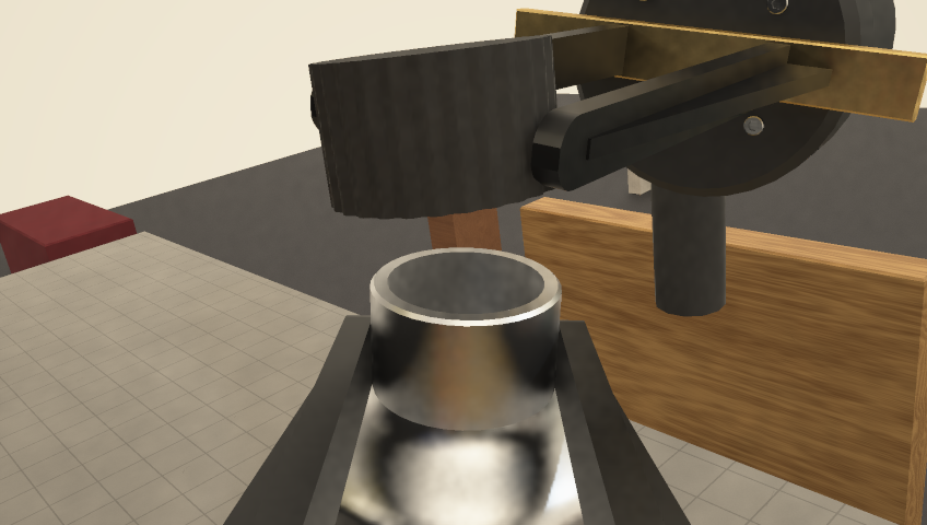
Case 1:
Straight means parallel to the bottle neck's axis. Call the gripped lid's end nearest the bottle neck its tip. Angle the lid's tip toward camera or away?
away

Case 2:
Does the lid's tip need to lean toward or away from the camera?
It needs to lean away from the camera.

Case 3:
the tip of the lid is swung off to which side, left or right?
right

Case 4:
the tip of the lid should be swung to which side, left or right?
left

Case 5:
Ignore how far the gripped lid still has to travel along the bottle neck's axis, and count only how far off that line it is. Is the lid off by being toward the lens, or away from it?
Away from the lens, 6.2 mm.

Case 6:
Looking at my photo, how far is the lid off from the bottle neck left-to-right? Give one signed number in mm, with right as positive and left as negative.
-3.1 mm

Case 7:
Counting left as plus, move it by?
-3.1 mm

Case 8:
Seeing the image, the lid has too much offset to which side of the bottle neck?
The left
